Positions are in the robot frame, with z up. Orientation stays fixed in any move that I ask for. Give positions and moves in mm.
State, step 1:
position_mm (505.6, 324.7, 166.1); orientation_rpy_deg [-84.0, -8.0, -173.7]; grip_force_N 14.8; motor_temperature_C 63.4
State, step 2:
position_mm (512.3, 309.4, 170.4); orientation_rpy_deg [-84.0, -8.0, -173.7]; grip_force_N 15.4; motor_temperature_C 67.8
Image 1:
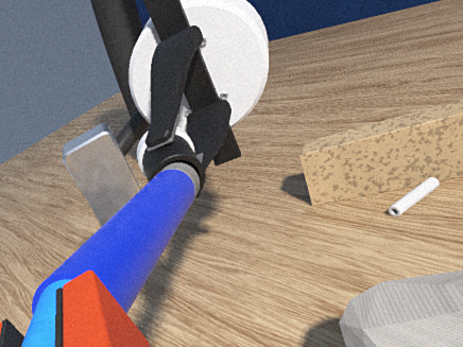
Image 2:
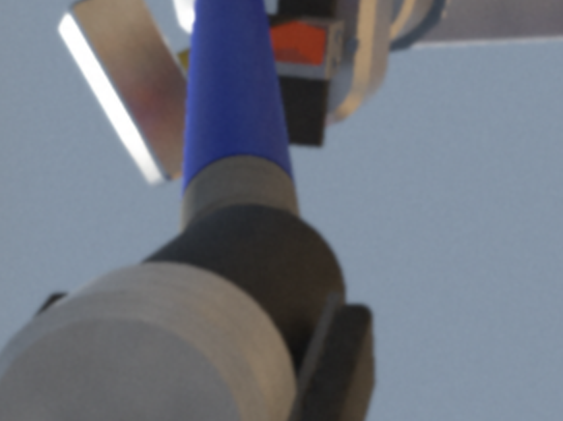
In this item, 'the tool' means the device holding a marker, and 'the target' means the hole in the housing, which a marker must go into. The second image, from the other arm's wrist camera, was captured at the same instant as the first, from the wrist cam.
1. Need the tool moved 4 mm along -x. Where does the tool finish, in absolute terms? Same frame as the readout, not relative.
(508.3, 309.4, 170.4)
